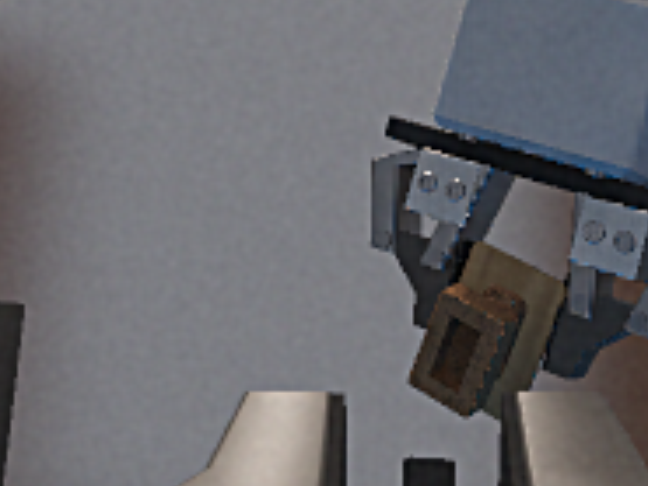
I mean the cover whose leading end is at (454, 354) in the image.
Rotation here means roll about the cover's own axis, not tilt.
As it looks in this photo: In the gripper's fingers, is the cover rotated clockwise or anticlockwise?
clockwise
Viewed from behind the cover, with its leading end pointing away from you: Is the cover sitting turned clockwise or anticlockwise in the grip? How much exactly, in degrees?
anticlockwise, 10°
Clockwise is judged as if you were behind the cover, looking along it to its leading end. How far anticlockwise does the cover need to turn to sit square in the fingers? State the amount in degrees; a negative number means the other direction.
-10
